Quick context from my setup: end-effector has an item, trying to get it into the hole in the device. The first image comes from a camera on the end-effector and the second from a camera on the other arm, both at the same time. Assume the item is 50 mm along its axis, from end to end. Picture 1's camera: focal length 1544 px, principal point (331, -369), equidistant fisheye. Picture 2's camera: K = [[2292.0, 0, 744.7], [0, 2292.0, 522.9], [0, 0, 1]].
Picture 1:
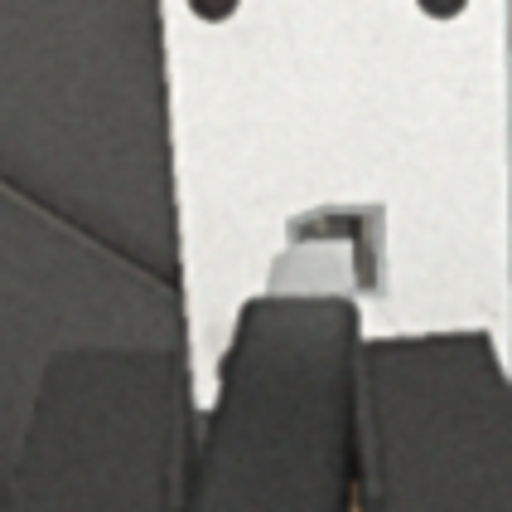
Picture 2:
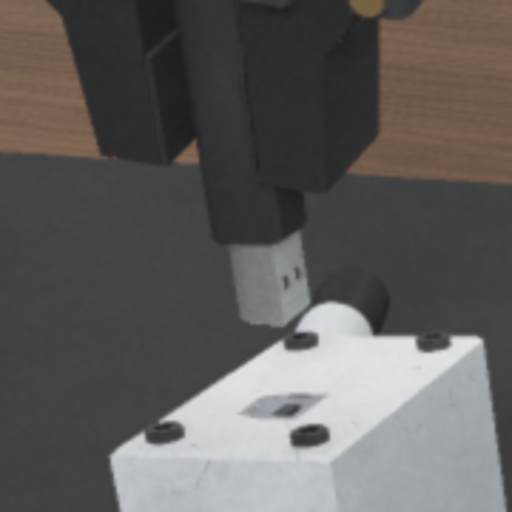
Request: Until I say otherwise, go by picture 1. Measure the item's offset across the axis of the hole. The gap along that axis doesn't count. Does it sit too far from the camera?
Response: No.

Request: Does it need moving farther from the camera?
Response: Yes.

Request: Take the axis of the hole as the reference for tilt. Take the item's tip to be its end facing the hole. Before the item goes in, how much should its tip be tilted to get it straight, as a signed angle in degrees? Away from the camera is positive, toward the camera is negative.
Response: +2.8°

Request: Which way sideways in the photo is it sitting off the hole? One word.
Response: left

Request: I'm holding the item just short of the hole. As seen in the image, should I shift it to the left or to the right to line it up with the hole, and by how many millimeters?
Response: To the right, 1 mm

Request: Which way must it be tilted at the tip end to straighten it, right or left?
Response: right

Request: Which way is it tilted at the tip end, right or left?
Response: left
